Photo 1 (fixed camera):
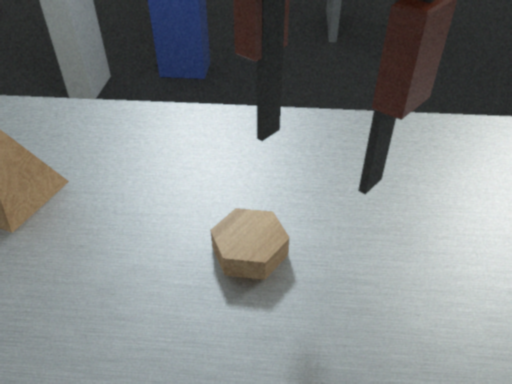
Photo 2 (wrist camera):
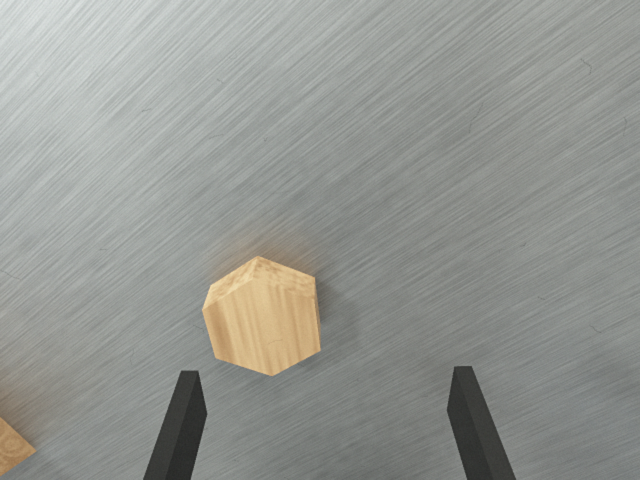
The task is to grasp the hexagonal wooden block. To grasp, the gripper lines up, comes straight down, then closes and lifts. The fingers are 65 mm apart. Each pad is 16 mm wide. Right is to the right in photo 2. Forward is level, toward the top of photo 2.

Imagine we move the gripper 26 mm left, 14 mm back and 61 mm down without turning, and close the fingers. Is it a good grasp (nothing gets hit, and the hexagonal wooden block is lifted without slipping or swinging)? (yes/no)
yes
